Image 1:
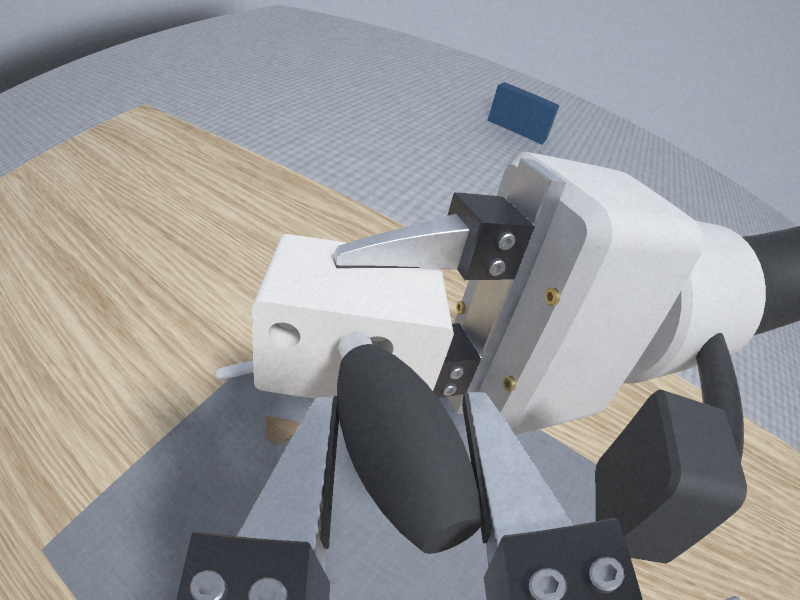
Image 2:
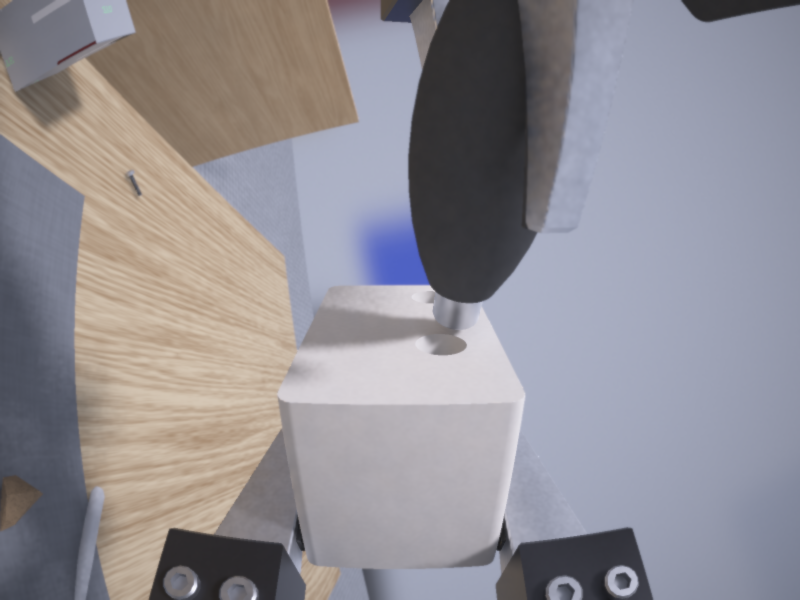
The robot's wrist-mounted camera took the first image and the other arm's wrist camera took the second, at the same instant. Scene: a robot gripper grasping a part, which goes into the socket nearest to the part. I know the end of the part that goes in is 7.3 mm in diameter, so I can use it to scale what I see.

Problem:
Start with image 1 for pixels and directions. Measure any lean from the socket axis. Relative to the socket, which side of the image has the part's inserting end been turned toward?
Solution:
Left
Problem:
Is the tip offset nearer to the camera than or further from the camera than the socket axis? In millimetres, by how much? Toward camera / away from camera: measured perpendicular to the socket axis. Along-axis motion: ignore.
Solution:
3.2 mm nearer
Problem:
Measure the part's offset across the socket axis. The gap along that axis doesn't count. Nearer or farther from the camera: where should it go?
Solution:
farther
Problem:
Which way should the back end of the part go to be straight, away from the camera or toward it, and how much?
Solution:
Away from the camera, 2 degrees.
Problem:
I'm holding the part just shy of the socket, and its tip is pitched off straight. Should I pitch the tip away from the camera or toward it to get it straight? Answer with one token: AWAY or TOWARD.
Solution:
TOWARD
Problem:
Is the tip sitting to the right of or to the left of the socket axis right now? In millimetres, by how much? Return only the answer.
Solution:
5.3 mm left
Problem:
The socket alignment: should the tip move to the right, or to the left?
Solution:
right
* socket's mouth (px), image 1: (377, 348)
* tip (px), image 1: (353, 343)
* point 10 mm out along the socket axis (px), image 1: (376, 380)
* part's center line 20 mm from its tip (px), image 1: (385, 409)
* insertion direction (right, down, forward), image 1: [-0.02, -0.58, 0.81]
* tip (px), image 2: (455, 314)
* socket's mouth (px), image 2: (441, 344)
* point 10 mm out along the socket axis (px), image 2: (443, 277)
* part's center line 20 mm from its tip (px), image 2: (478, 198)
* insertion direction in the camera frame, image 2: [0.00, 0.95, 0.31]
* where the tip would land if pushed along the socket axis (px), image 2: (454, 329)
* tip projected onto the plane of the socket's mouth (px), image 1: (354, 336)
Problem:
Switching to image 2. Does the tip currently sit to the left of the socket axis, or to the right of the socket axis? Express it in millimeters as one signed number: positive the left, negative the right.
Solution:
-1.9
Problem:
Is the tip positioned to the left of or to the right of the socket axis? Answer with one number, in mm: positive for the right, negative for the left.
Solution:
1.9
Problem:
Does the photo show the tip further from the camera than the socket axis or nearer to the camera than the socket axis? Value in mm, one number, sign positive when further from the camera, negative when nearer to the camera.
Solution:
5.9
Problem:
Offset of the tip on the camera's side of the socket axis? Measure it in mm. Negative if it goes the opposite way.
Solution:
-5.9
